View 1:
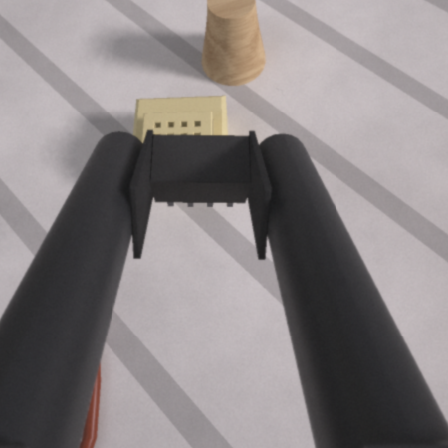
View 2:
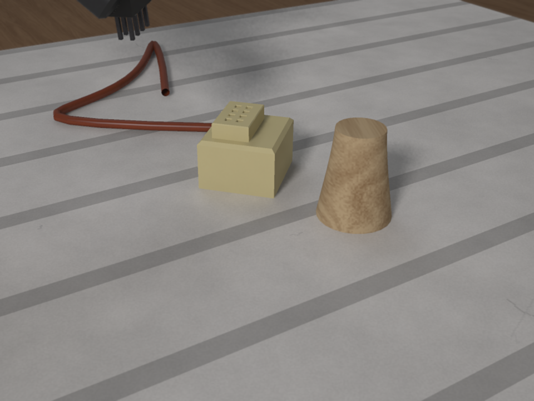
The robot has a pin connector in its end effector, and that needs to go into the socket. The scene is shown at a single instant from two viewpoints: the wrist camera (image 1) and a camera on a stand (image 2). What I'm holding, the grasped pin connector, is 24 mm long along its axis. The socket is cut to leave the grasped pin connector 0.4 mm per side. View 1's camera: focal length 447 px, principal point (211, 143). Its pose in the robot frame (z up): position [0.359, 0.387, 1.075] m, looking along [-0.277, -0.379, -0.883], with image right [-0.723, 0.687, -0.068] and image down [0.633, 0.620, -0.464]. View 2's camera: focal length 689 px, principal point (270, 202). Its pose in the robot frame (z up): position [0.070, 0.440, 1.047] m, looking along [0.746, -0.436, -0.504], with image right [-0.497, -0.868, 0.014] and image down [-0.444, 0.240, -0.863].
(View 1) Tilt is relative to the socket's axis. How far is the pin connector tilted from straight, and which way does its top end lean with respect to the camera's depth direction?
4 degrees, top end toward the camera
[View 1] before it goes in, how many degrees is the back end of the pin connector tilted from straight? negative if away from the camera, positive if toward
+4°
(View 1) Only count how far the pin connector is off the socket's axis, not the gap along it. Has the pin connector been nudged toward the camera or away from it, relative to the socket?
Toward it
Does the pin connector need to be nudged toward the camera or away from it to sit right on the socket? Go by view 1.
Away from it
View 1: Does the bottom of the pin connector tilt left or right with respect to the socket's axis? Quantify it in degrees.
left, 5 degrees
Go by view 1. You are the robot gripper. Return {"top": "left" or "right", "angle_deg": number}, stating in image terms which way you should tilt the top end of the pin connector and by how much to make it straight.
{"top": "left", "angle_deg": 5}
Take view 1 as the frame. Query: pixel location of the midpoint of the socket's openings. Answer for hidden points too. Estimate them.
(177, 130)
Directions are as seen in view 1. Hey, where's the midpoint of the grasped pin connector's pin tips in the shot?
(200, 194)
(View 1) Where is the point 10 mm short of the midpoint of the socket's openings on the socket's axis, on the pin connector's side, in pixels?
(173, 116)
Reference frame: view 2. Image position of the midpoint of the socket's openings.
(238, 113)
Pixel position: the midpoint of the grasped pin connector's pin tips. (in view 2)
(134, 32)
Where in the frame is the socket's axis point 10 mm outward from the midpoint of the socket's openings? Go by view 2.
(238, 91)
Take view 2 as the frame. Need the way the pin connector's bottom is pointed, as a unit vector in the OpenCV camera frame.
[0.05, 0.82, 0.57]
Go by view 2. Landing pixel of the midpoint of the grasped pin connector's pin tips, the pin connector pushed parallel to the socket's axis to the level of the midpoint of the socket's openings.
(141, 114)
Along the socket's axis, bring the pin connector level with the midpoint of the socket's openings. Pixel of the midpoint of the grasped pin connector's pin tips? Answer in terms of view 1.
(210, 233)
